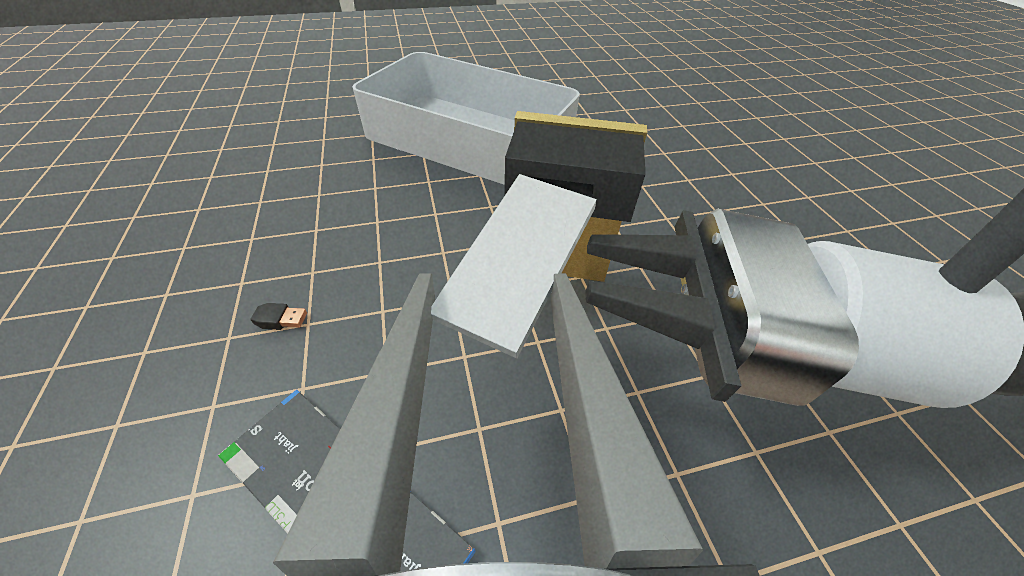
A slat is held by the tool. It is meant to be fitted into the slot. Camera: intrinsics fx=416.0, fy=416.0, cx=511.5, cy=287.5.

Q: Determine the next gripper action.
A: Swing the slat's back end 16° right and 13° toward the camera, pivoting on its tip. Move the slat 1 mm left and 8 mm away from the camera. Then slide it straight in.
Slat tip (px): (556, 190)
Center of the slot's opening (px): (554, 185)
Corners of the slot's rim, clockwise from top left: (516, 175), (594, 184), (592, 196), (516, 186)
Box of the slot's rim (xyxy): [516, 175, 594, 196]
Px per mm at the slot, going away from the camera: 1.7
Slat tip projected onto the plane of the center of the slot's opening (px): (560, 172)
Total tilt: 20°
